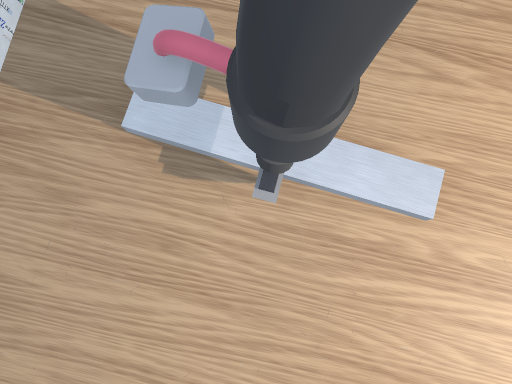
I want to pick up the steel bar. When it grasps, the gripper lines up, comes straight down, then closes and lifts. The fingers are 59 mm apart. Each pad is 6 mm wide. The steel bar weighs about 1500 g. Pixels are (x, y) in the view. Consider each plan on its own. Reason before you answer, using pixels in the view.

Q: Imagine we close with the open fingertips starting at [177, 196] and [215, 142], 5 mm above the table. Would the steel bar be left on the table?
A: Way in: a finger hits the steel bar at [217, 138].
Answer: Yes

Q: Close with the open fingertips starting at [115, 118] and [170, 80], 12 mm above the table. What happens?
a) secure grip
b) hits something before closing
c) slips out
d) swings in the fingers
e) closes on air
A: Way in: clear.
The fingers overlap it by 4 mm from their tips.
They meet a corner or a slope.
That's too steep for friction to hold.
Answer: c
